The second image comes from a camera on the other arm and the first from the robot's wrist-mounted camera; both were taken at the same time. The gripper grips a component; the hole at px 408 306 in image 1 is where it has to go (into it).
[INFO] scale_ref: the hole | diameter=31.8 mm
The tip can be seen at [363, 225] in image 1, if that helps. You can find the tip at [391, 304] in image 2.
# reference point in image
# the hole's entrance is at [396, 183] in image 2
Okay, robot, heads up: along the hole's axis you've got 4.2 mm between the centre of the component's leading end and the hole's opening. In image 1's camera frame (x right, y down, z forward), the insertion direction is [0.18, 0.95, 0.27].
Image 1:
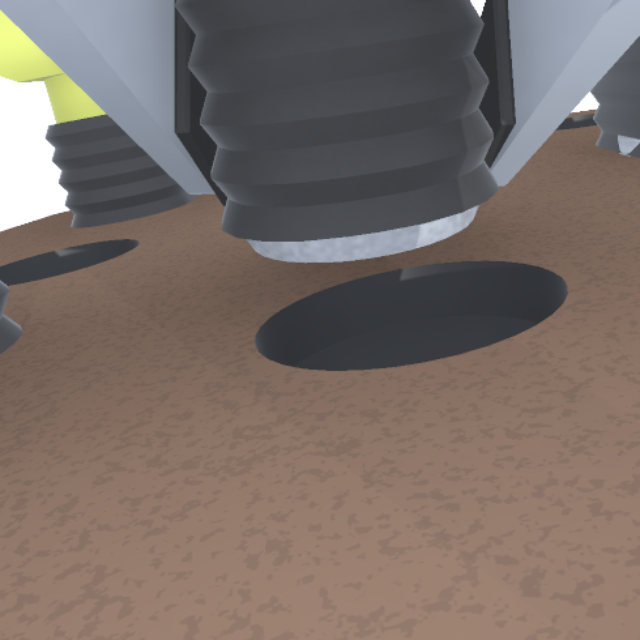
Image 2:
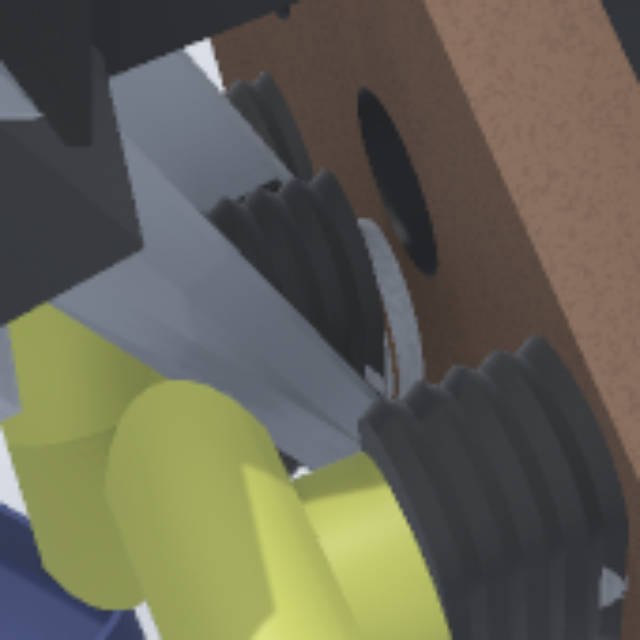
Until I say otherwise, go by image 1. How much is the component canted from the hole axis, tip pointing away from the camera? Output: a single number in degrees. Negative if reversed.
4
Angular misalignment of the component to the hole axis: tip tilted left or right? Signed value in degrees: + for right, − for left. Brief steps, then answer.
Tip at [363, 225]
20 mm back along its center line: [340, 71]
If it were straight, that would be at [333, 71]
The difference has a component of 7.0 px right
At about 8.01 px/mm, that's 7.0 / 8.01 = 0.9 mm
Its tail end leans asin(0.9 / 20) = 3° that way, so its tip points left
=> -3
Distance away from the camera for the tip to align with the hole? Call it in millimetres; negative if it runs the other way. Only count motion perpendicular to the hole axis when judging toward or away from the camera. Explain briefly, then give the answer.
Image 1: tip at [363, 225], hole at [408, 306]
Image 2: tip at [391, 304], hole at [396, 183]
Let g be the gap along the axis, d the offset away from image 1's camera, and s the offset to the right in image 1
s ≈ -3.4 mm
In image 1 it looks 11.6 mm out along the axis: 0.96 g + 0.3 d + 0.01 s = 11.6
In image 2 it looks 18.6 mm across the axis (down is positive): 0.62 d - 0.79 s = 18.6
Solving: g = 4.1 mm, d = 25.7 mm
=> -25.7
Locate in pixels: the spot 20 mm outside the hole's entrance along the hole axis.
[372, 108]
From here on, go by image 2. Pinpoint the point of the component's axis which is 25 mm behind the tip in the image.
[247, 347]
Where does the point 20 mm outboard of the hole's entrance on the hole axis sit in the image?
[277, 227]
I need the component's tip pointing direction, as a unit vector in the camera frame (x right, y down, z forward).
[0.92, -0.28, 0.26]
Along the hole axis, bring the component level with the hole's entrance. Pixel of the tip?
[414, 295]
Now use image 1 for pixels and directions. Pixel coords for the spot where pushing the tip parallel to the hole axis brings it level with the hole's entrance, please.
[369, 256]
